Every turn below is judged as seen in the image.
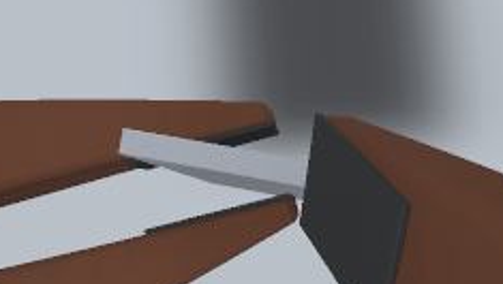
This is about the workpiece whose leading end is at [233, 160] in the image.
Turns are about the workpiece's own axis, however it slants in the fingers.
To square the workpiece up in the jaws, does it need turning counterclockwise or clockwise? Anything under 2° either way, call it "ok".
Counterclockwise
